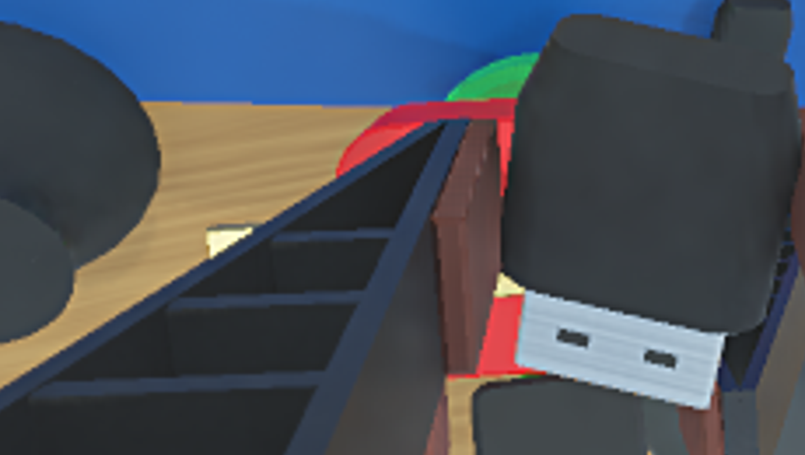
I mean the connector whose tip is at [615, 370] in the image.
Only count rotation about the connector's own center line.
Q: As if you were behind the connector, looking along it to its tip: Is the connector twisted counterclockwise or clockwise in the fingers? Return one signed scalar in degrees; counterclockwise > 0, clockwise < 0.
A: -11.6
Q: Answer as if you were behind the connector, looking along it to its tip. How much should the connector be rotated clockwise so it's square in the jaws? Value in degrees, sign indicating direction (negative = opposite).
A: -11.6
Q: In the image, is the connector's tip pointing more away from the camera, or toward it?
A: Away
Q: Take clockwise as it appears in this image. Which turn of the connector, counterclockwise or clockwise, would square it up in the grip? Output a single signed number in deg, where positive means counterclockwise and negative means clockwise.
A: 11.6
